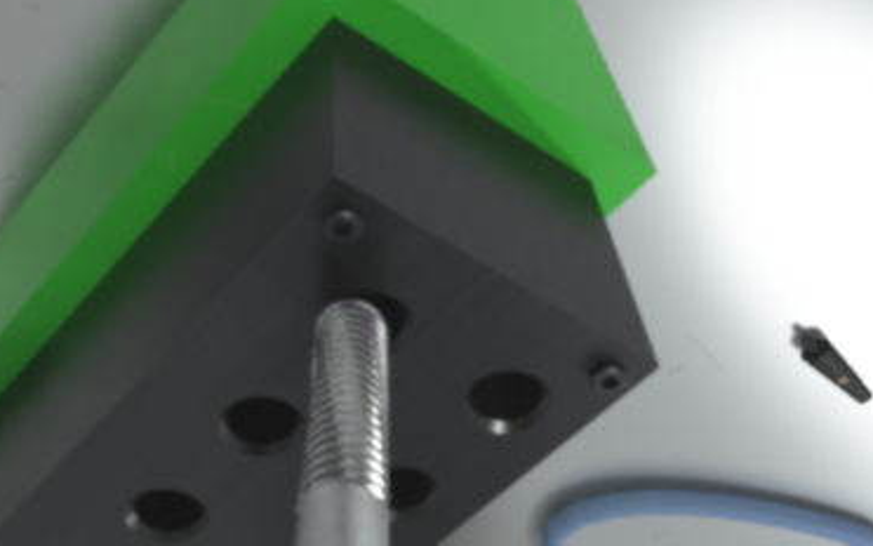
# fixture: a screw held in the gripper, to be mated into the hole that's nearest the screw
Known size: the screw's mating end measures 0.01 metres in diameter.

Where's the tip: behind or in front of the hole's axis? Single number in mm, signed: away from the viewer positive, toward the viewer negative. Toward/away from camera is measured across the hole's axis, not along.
-2

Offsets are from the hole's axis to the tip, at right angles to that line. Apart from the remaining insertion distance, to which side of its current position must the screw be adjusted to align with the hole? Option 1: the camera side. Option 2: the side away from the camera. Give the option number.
2

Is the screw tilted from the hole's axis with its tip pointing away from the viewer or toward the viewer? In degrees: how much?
Away, 14°

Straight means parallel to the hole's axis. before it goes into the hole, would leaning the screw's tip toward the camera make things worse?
no

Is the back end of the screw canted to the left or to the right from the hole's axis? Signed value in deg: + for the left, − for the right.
3
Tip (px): (351, 329)
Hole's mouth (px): (367, 326)
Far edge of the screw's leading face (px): (352, 360)
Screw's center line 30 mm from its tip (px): (343, 517)
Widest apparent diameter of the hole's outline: 78 px
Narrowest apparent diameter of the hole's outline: 57 px
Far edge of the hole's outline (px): (368, 354)
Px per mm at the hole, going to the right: 7.0
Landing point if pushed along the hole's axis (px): (351, 314)
